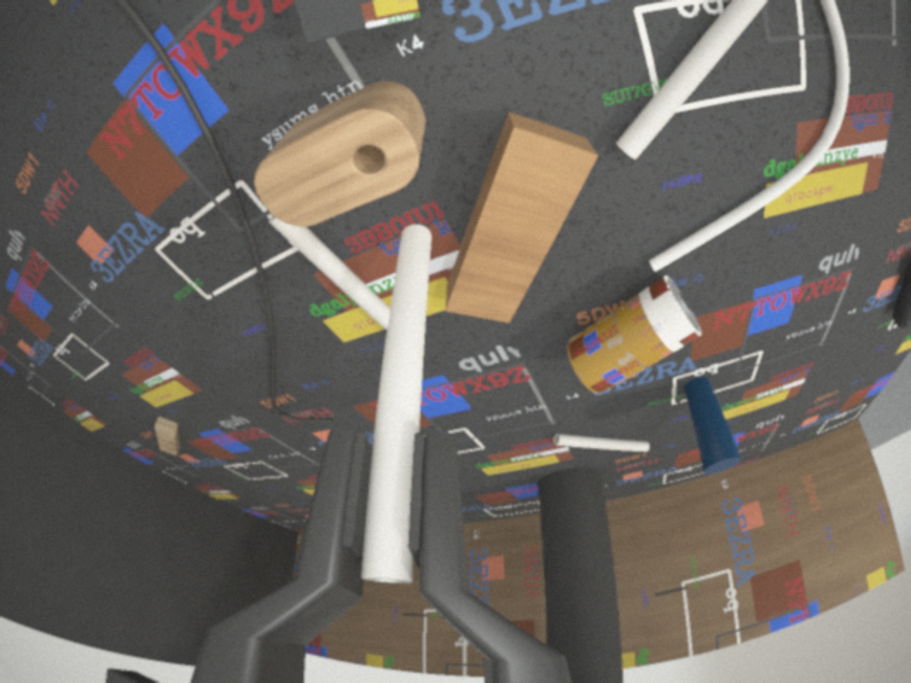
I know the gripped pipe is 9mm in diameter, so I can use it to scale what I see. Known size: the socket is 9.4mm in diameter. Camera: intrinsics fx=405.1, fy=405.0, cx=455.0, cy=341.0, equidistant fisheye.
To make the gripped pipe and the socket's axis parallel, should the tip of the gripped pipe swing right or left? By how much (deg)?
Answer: 0 degrees

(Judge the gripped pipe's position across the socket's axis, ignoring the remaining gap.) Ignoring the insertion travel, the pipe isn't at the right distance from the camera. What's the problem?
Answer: It's too far from the camera.

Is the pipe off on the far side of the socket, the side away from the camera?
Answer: Yes

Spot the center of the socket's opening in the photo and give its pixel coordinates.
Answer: x=368, y=161

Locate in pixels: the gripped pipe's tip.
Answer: x=416, y=236

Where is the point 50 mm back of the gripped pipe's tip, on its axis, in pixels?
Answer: x=401, y=372

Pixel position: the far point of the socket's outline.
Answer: x=365, y=175

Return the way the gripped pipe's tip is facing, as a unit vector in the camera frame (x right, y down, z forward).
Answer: [0.00, -0.78, 0.63]

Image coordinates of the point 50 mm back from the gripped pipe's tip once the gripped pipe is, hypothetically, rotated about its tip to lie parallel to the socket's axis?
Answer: x=401, y=372

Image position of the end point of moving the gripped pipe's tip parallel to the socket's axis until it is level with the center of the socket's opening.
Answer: x=417, y=229

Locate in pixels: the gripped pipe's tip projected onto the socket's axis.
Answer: x=365, y=167
